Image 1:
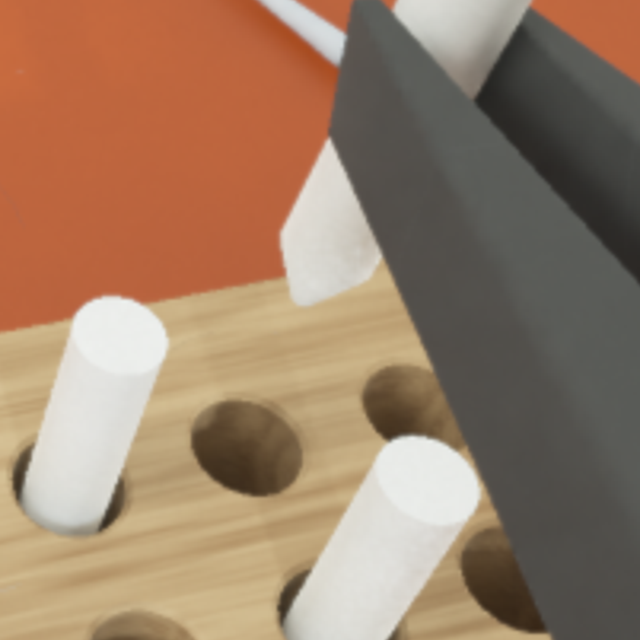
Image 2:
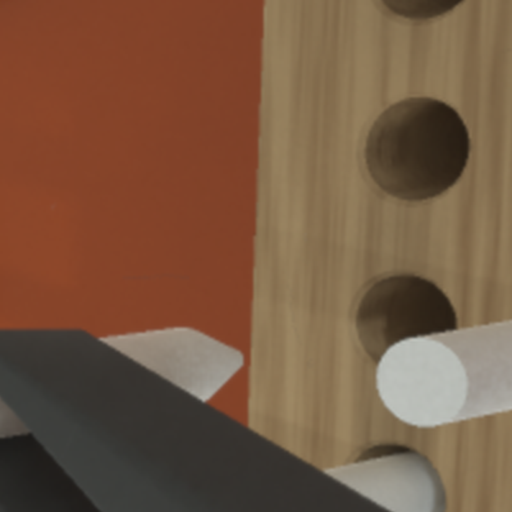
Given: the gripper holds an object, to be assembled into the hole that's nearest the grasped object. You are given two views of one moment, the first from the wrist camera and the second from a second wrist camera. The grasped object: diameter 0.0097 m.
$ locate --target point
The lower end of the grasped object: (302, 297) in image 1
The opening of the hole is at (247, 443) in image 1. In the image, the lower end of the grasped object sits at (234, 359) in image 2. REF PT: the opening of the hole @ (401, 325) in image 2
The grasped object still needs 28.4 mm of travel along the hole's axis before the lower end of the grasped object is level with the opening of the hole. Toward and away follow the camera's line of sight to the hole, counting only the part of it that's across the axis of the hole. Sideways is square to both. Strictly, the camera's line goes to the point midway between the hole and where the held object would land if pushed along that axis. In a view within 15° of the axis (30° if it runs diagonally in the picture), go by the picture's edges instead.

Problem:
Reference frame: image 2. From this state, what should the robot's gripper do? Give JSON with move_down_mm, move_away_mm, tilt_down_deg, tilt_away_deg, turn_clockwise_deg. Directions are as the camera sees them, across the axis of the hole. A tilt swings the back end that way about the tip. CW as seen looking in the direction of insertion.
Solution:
{"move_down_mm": -0.6, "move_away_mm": -1.2, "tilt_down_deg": 1, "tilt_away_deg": 2, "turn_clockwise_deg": 0}

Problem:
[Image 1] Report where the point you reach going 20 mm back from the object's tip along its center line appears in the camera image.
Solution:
(365, 181)

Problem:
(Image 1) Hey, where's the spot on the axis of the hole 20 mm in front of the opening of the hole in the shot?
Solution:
(293, 347)

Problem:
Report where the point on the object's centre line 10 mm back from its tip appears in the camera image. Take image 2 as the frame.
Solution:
(176, 368)

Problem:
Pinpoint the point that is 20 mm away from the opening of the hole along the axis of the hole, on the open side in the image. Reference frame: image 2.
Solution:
(290, 344)

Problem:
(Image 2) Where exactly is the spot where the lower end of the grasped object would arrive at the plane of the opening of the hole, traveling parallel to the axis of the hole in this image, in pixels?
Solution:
(393, 331)

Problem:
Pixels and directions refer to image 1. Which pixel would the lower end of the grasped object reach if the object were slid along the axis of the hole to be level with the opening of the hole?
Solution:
(237, 438)
